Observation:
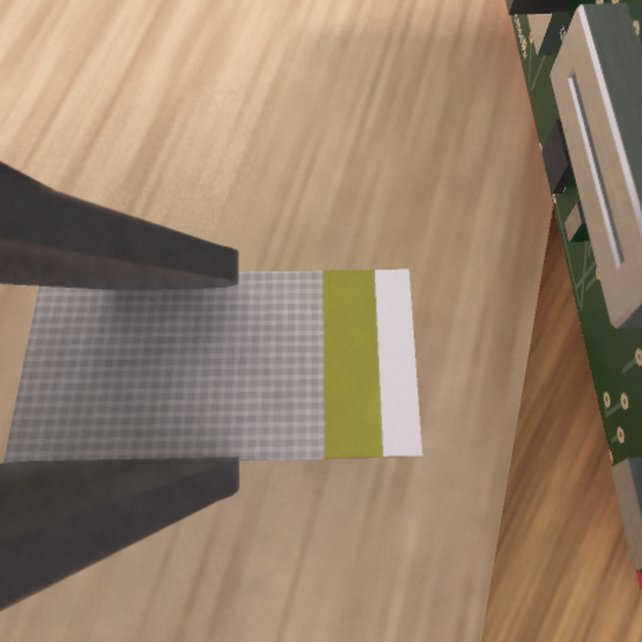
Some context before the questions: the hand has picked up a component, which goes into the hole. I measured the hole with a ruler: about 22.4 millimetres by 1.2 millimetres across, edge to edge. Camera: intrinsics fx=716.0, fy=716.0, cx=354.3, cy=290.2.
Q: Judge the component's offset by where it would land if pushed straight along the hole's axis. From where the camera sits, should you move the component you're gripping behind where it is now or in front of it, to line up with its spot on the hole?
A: In front
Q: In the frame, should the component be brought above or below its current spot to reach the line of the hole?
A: Above
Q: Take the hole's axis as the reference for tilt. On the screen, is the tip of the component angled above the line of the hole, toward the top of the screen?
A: No
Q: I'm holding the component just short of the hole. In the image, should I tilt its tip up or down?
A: Up
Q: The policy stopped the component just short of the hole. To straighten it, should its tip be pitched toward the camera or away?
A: Its tip should be pitched away from the camera.
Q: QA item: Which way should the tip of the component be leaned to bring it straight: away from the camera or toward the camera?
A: The tip should be leaned 1.5° away from the camera.
